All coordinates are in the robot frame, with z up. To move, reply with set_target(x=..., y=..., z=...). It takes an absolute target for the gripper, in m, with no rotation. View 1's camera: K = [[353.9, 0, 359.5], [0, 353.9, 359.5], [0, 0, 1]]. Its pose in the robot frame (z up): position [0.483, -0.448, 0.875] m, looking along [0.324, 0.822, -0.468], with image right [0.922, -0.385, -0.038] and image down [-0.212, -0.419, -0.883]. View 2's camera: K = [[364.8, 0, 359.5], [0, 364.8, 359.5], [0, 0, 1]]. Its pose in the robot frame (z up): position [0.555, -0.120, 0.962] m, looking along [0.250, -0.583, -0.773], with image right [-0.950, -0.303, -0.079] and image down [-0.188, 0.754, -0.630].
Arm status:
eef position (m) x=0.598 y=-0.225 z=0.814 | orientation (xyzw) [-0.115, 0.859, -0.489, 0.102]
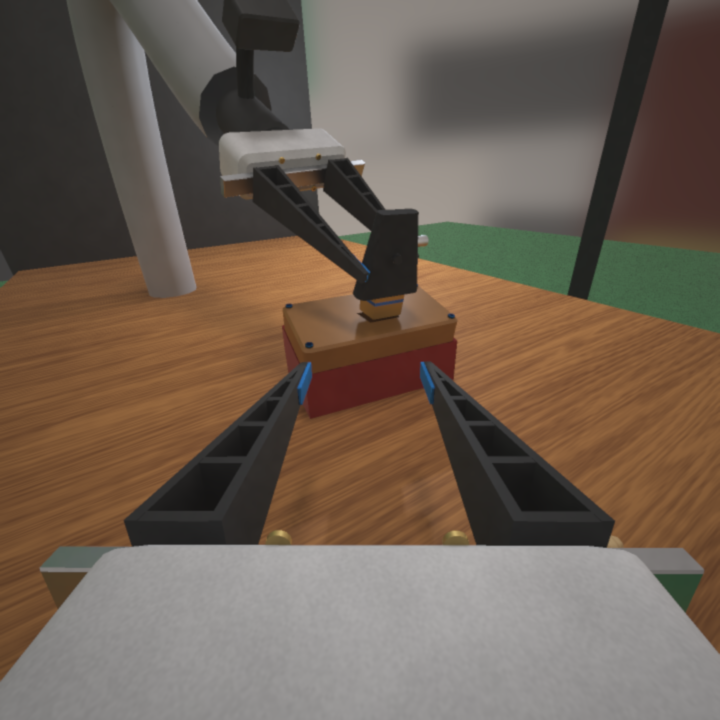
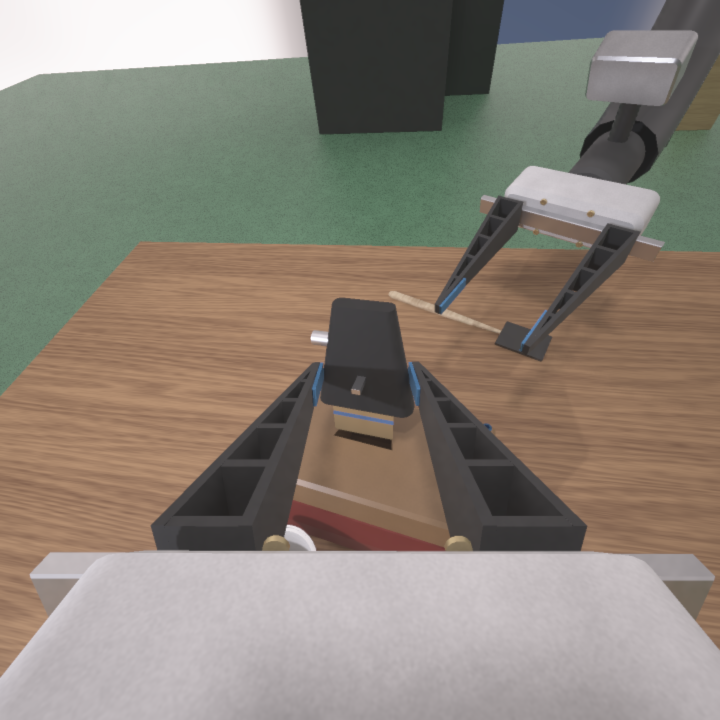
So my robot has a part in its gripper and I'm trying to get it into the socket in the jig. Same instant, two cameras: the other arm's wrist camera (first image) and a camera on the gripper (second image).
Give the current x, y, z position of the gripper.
x=0.598 y=-0.225 z=0.814
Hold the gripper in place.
set_target(x=0.598, y=-0.225, z=0.814)
